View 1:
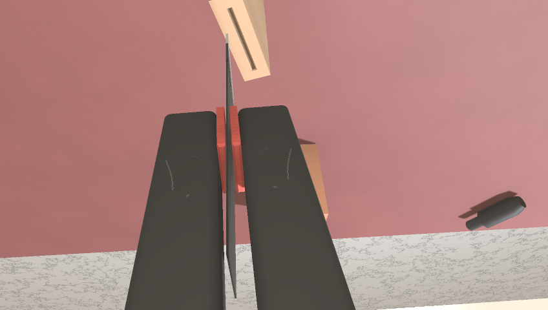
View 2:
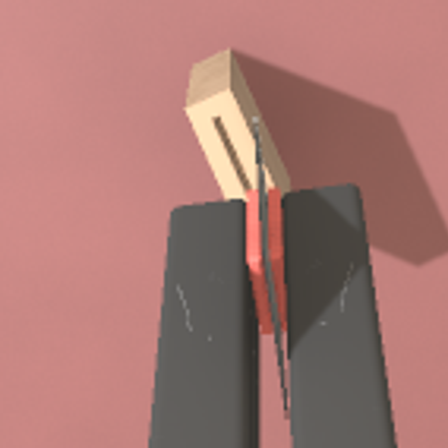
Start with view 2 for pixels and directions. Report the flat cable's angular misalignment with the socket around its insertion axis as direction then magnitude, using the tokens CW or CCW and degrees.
CW 16
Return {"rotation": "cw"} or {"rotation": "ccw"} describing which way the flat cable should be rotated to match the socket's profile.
{"rotation": "ccw"}
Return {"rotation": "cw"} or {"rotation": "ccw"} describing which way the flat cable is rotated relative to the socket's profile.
{"rotation": "cw"}
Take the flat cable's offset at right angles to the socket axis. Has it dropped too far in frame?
No
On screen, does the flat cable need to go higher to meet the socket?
No
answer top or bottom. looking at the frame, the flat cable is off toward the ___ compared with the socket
top
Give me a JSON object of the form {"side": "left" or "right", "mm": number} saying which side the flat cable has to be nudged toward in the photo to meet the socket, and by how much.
{"side": "left", "mm": 3}
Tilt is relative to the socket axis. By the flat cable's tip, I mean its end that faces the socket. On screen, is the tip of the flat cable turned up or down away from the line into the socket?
up
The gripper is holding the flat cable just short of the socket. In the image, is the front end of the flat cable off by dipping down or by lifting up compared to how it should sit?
up
